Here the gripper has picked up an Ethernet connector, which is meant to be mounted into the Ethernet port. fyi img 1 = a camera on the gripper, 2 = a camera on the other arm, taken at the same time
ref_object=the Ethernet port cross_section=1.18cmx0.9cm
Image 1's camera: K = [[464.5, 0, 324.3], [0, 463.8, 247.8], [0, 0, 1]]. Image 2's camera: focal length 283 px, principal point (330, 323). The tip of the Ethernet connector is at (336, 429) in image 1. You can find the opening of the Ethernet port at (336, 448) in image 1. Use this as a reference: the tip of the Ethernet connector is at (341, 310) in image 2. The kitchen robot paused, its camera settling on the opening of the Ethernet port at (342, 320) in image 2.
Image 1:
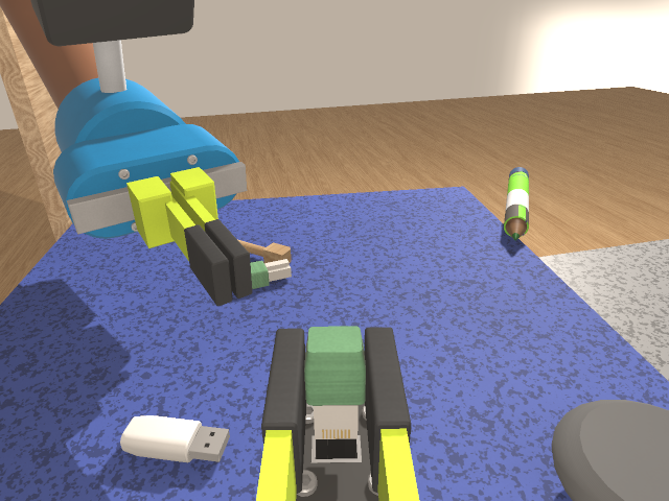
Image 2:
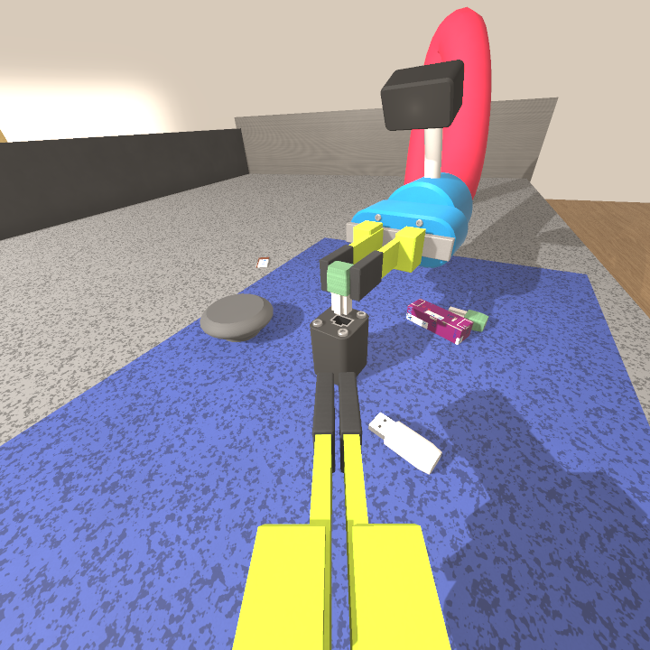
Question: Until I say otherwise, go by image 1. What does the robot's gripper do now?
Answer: It's lined up and straight, so push it straight in.
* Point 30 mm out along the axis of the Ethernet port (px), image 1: (334, 369)
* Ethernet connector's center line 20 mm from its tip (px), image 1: (335, 375)
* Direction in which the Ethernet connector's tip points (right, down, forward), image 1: [0.02, 0.88, 0.47]
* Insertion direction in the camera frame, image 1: [0.02, 0.88, 0.47]
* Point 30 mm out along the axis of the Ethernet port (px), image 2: (341, 280)
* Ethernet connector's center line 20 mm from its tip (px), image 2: (341, 283)
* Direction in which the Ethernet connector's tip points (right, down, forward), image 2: [0.04, 0.81, 0.58]
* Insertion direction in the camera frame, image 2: [0.04, 0.81, 0.58]
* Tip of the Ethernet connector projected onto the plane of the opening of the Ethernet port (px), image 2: (342, 320)
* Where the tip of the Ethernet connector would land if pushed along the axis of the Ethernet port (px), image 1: (336, 448)
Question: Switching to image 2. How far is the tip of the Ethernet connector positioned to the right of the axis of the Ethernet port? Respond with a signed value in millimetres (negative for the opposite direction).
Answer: 0.0
